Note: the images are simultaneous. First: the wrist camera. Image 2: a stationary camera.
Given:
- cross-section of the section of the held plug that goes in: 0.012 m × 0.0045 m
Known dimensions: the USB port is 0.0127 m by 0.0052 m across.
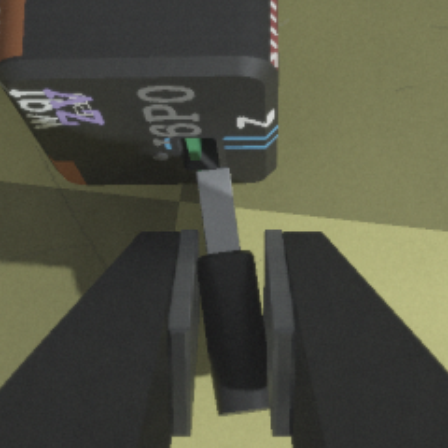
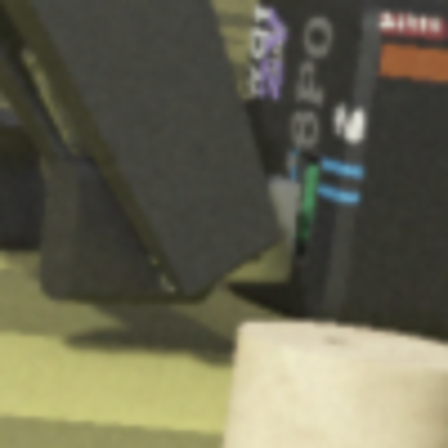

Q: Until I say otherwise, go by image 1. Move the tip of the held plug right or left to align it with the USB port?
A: left

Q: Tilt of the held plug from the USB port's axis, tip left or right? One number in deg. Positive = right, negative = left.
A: -7.8

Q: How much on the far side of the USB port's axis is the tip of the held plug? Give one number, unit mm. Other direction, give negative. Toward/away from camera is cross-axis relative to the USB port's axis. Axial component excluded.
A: 2.7

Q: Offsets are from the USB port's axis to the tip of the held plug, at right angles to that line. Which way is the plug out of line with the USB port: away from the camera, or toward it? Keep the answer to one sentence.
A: It is out of line away from the camera.

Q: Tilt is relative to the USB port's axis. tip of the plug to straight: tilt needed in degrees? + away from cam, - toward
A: +3.2°

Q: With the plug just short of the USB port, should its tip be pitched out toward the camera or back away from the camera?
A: Back away from the camera

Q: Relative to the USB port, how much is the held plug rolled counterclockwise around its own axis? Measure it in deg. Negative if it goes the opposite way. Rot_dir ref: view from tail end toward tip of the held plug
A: -2.3
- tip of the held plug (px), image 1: [213, 179]
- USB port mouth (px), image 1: [199, 154]
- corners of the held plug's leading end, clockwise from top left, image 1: [195, 170], [229, 165], [228, 188], [198, 192]
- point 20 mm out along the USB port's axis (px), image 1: [198, 295]
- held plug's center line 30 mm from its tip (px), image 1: [242, 392]
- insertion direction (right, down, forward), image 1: [0.00, -0.97, 0.24]
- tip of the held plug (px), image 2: [286, 228]
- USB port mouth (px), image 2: [303, 205]
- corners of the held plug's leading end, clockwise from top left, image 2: [281, 176], [301, 184], [291, 280], [271, 272]
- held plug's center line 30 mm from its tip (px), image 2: [77, 230]
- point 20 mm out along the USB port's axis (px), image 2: [157, 192]
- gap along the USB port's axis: 2.8 mm
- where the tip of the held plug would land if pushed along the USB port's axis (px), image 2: [306, 230]
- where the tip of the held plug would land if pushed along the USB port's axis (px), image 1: [213, 161]
